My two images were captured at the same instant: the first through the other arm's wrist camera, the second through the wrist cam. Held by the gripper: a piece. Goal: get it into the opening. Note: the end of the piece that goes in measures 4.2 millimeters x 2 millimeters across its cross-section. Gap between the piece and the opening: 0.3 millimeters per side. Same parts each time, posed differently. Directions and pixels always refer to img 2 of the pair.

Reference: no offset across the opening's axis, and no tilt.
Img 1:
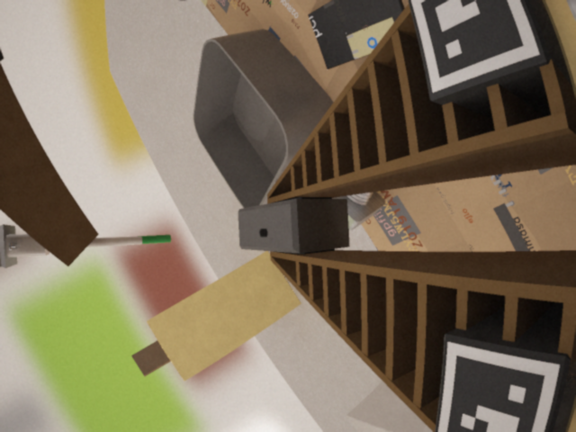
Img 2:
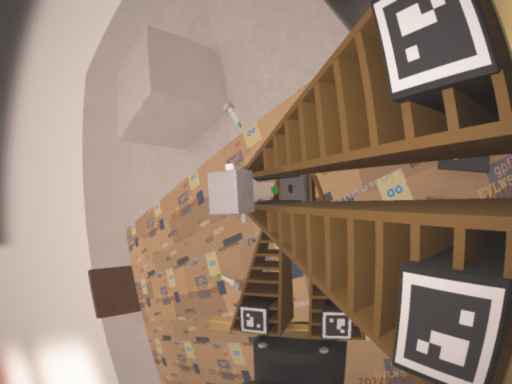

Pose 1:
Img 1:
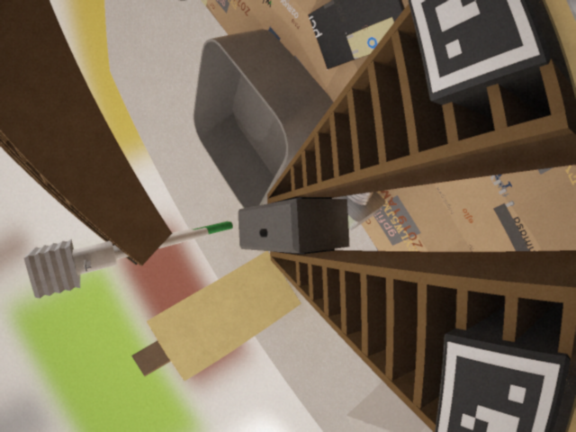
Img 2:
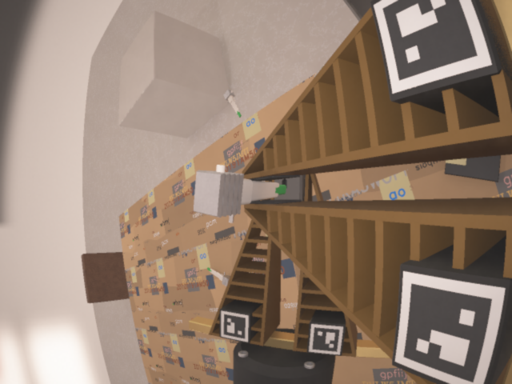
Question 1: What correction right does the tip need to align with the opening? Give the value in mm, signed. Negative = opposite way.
-3
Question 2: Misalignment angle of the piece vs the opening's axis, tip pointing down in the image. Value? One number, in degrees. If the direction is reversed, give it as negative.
0
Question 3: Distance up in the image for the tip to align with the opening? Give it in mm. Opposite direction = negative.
2
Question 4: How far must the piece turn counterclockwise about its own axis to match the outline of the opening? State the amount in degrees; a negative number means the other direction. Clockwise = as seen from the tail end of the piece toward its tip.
7
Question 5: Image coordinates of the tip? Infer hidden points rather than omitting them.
[284, 189]
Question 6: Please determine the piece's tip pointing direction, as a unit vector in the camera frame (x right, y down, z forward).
[0.50, -0.03, 0.87]

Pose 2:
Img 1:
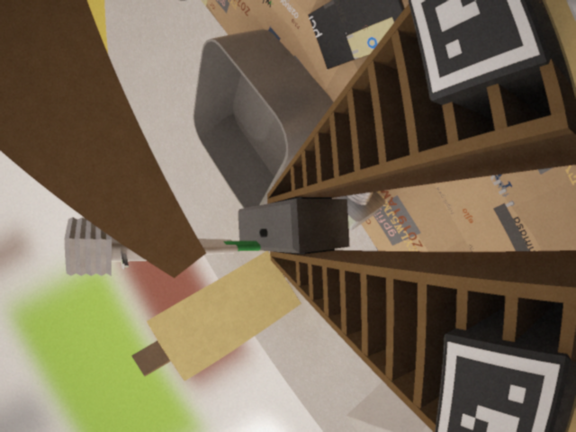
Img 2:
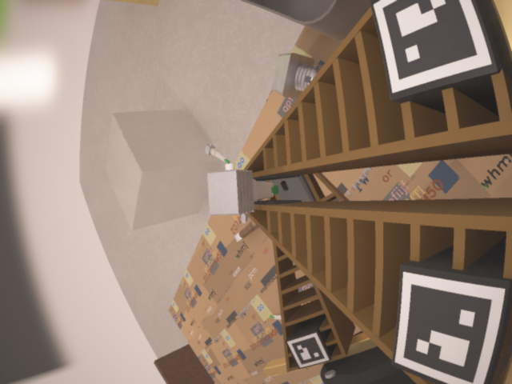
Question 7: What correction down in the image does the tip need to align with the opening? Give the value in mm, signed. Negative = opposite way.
-1
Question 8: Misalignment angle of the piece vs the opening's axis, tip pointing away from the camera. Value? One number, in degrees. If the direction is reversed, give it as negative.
3
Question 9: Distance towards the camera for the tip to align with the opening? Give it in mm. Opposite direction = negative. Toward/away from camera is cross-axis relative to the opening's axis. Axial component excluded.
3
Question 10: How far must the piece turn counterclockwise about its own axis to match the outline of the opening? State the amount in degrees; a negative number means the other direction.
25
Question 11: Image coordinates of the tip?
[276, 189]
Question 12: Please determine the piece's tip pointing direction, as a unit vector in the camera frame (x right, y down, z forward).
[0.34, -0.02, 0.94]

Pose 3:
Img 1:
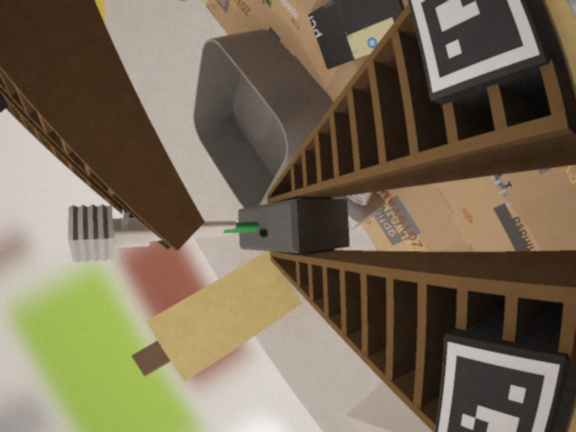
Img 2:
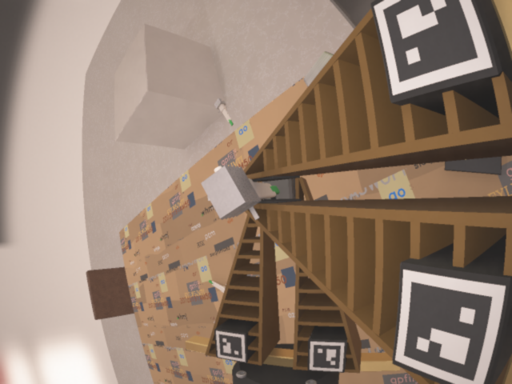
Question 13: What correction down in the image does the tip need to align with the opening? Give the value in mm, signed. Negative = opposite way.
2
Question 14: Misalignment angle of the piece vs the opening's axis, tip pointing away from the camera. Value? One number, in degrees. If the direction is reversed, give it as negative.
0
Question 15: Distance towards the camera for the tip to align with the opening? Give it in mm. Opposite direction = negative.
-2
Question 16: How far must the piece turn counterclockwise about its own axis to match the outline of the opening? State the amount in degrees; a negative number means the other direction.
-28
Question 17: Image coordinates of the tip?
[276, 189]
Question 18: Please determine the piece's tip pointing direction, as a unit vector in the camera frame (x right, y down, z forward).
[0.35, -0.02, 0.94]

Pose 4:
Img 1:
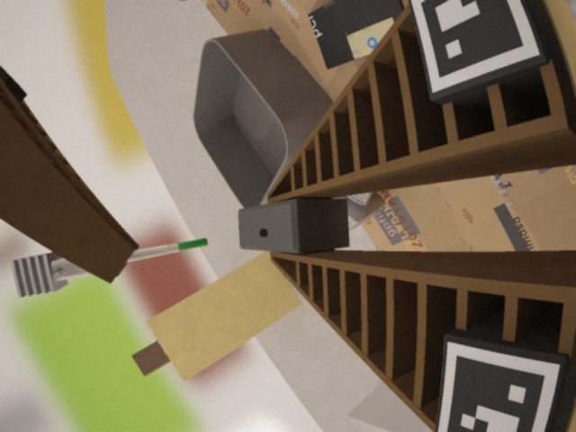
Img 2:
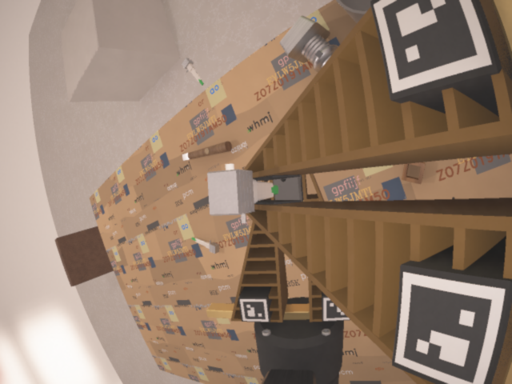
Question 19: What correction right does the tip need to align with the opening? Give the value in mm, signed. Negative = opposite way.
1
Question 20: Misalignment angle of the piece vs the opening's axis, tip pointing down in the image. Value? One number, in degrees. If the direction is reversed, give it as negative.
12
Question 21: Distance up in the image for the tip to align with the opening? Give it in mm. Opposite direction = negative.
2
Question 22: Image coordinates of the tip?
[276, 189]
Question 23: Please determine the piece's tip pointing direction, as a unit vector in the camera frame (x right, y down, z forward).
[0.34, -0.02, 0.94]
